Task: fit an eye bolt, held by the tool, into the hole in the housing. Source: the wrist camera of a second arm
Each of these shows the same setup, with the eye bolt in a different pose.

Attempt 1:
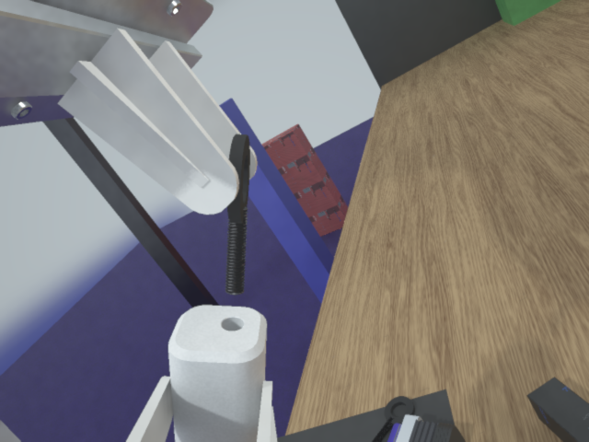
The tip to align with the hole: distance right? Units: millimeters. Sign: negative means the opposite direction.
-0.6
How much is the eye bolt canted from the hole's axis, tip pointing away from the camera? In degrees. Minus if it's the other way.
-10
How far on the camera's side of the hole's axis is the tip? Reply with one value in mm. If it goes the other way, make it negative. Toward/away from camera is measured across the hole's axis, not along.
-2.8
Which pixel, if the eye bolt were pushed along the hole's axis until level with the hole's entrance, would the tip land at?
(234, 318)

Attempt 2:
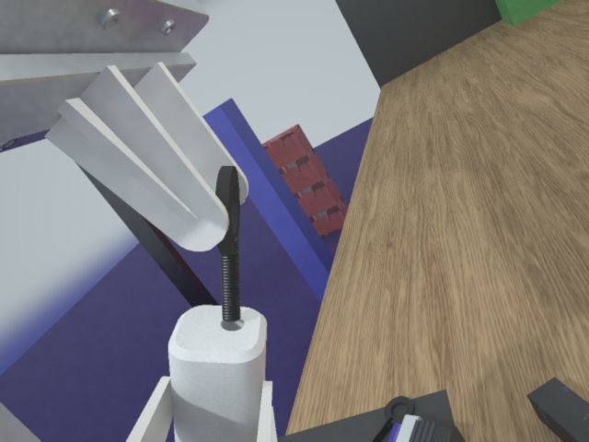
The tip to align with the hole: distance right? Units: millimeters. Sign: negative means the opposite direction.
+0.4
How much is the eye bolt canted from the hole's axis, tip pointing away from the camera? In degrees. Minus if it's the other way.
-7
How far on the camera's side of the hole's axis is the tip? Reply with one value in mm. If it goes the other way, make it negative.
-1.2
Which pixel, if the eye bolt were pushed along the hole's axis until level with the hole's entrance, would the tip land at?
(231, 321)
